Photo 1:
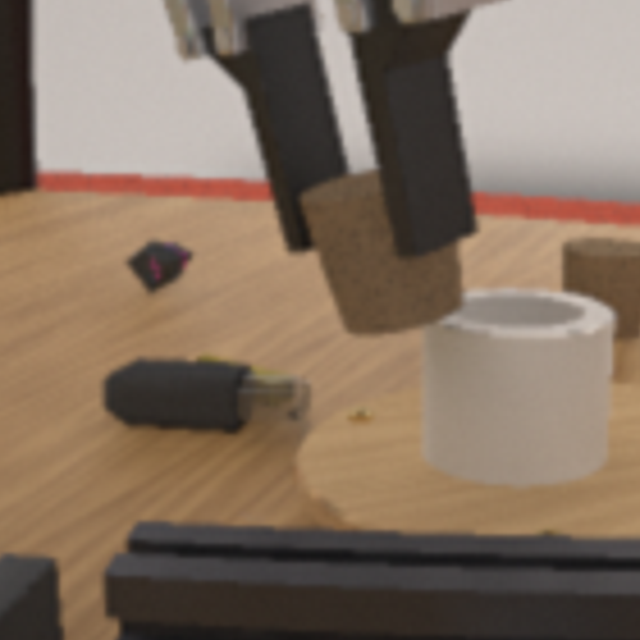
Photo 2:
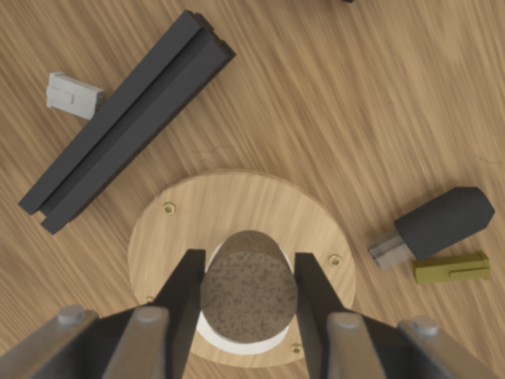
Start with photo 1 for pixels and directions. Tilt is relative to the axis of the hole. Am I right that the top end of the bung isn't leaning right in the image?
Yes

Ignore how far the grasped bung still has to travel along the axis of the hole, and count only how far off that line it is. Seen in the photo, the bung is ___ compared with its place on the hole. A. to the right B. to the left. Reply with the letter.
B

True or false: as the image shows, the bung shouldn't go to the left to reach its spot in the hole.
True

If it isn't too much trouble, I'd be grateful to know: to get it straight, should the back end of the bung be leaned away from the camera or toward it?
Away

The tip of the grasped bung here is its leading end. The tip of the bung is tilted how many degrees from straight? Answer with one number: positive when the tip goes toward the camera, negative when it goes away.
-2°

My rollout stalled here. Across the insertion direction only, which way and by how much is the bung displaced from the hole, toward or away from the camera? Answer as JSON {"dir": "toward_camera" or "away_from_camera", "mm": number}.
{"dir": "toward_camera", "mm": 16}

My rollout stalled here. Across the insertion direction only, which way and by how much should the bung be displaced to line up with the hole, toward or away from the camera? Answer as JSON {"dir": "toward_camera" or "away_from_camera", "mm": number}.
{"dir": "away_from_camera", "mm": 16}
